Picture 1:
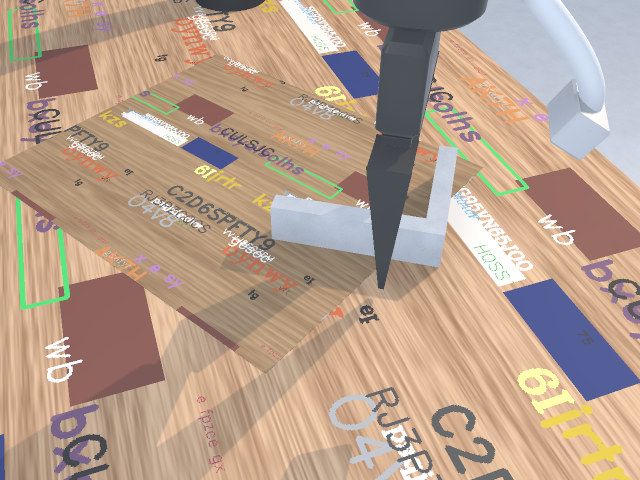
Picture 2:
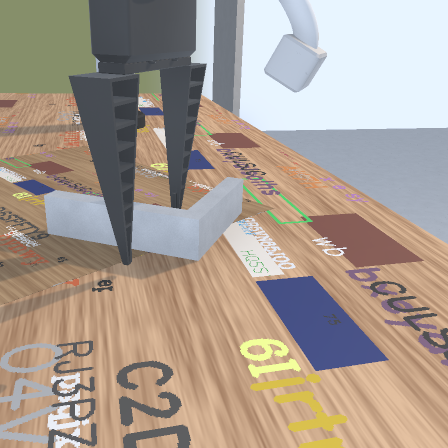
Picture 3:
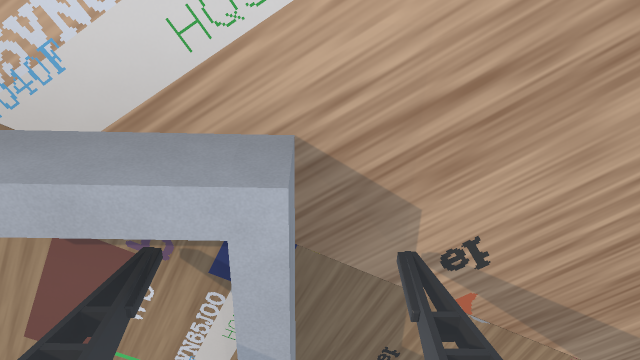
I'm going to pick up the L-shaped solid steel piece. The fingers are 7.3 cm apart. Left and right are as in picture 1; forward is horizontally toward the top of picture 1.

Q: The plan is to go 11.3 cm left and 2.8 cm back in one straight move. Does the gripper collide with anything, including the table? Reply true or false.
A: true
